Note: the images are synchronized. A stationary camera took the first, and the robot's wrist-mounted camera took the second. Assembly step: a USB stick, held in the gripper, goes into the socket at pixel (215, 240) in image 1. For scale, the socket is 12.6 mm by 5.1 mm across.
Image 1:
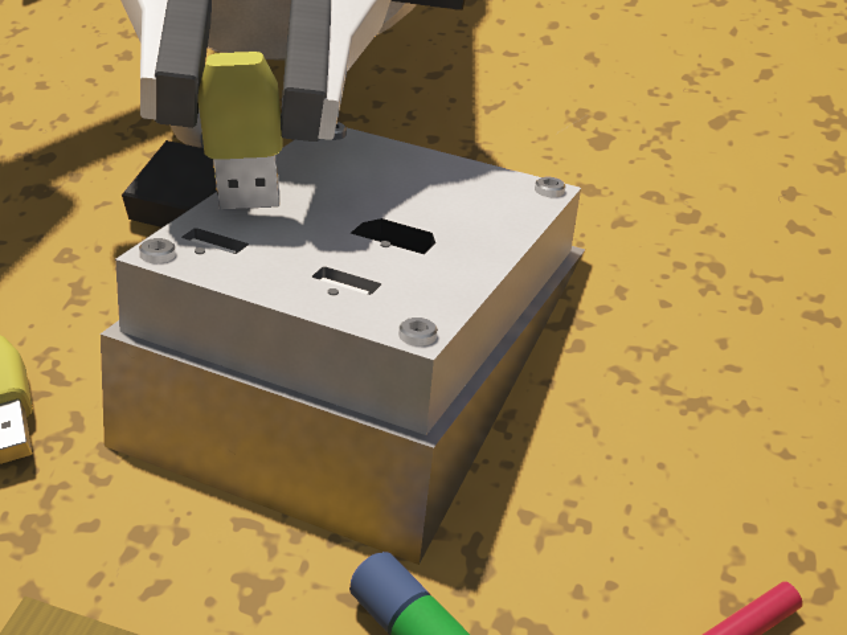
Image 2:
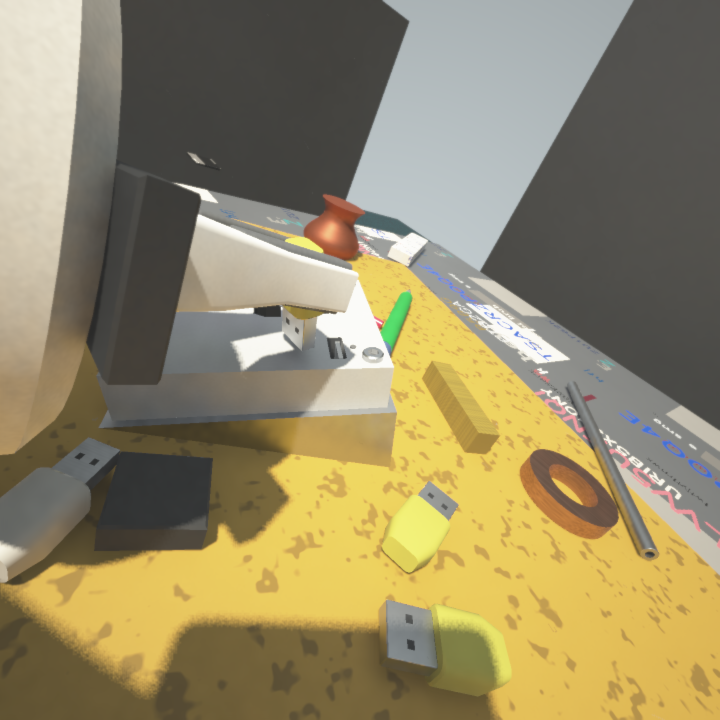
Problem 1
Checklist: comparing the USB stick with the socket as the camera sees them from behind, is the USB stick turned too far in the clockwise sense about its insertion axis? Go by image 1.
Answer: No

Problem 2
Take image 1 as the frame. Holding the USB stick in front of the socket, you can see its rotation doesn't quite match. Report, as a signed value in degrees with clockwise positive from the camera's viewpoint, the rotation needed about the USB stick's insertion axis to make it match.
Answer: +29.1 degrees

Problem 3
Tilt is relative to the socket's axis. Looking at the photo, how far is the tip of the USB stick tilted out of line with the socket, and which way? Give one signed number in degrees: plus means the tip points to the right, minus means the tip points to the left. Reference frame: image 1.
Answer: 5.6°

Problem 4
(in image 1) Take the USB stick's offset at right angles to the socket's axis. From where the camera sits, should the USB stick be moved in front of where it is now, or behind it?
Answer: in front

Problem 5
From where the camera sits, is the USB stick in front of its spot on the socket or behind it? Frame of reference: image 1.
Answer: behind

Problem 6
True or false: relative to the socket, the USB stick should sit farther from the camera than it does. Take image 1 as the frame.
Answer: False

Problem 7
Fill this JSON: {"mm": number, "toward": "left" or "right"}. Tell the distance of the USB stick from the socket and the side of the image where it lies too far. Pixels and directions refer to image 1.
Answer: {"mm": 6.8, "toward": "right"}
